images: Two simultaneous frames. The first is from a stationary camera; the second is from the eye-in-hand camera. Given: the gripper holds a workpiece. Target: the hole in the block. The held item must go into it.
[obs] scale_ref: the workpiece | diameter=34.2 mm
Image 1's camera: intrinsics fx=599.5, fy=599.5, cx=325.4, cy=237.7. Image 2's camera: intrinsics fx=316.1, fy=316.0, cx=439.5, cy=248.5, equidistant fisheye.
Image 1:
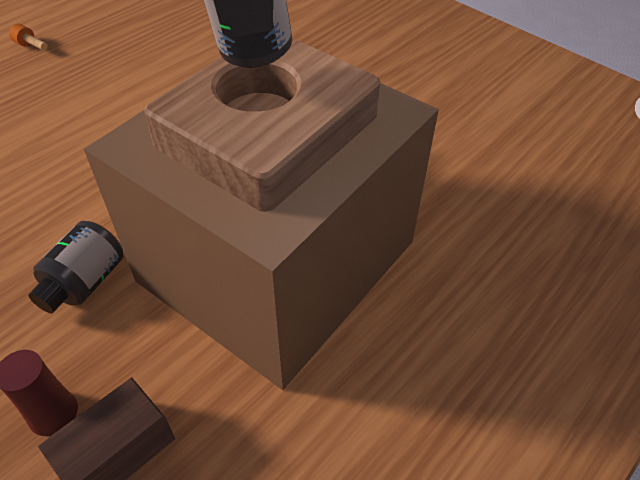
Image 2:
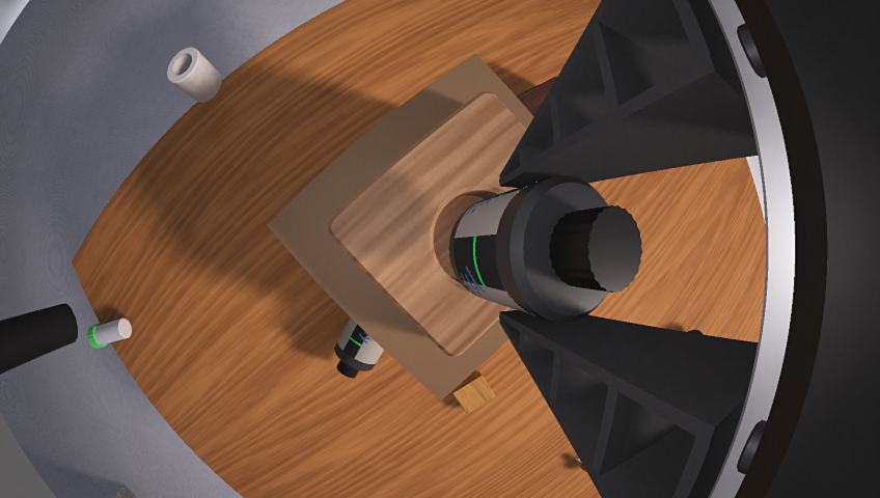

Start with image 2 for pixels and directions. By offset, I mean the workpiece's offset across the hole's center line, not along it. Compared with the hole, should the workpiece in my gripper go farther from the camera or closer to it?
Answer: It should go farther from the camera.

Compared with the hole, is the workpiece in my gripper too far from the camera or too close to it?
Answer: It's too close to the camera.

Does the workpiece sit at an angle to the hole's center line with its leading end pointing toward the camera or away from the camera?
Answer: toward

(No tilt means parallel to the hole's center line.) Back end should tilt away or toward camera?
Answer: toward

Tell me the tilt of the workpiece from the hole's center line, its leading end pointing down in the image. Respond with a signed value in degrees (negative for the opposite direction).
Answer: 3.4

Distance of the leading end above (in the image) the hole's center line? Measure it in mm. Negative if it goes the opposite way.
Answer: -3.2

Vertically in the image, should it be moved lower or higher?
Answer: Higher
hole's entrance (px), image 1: (256, 83)
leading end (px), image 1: (256, 46)
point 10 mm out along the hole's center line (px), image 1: (254, 65)
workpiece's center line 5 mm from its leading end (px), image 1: (254, 37)
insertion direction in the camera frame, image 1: [-0.02, 0.64, 0.77]
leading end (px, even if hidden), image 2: (494, 249)
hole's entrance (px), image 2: (483, 239)
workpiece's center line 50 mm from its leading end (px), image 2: (604, 249)
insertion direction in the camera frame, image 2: [-0.18, -0.05, 0.98]
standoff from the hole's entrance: 17.8 mm
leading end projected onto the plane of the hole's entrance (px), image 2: (479, 246)
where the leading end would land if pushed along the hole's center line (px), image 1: (259, 79)

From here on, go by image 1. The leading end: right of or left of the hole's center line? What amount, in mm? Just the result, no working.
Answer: right, 1.5 mm

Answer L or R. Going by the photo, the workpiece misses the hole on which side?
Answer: R
